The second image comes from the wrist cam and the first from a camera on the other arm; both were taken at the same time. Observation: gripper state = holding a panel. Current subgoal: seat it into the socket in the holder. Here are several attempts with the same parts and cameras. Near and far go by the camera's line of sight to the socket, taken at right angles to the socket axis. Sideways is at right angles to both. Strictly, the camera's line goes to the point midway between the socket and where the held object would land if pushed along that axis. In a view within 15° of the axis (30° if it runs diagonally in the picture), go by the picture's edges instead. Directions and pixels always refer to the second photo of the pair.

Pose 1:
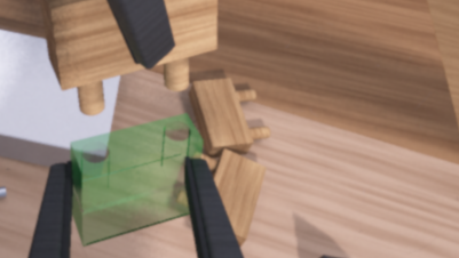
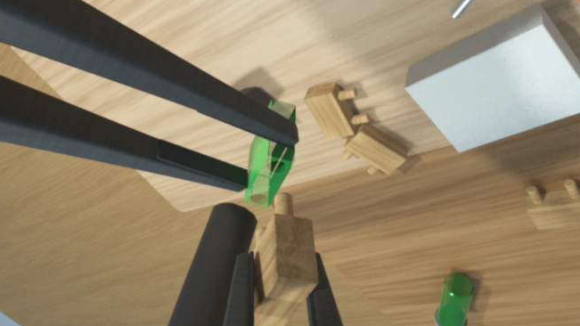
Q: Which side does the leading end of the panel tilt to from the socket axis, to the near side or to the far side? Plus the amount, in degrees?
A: 2 degrees to the far side
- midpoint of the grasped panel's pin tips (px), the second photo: [273, 214]

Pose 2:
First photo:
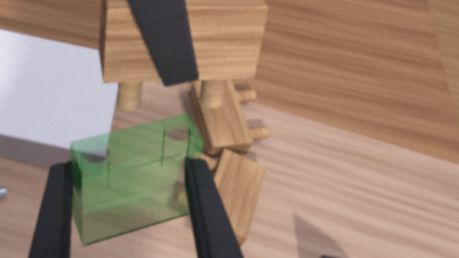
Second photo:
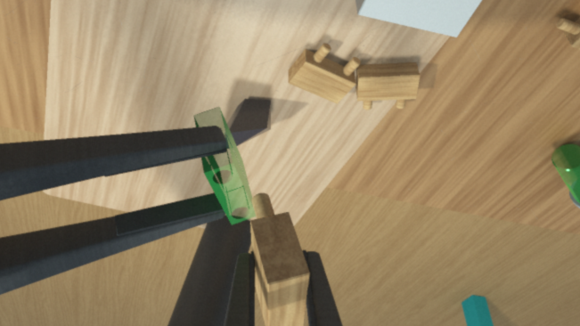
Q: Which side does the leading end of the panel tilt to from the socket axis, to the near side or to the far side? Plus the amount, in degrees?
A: 2 degrees to the near side
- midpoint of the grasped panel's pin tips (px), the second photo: [260, 215]

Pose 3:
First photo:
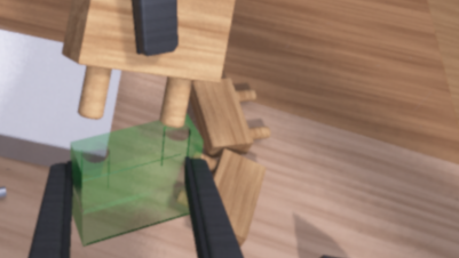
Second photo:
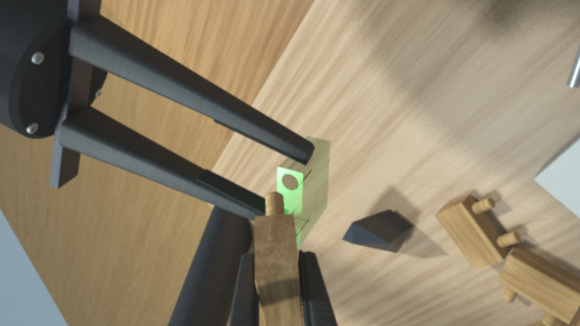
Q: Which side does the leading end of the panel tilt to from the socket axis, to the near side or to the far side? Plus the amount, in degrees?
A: 5 degrees to the near side
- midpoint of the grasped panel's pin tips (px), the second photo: [276, 214]
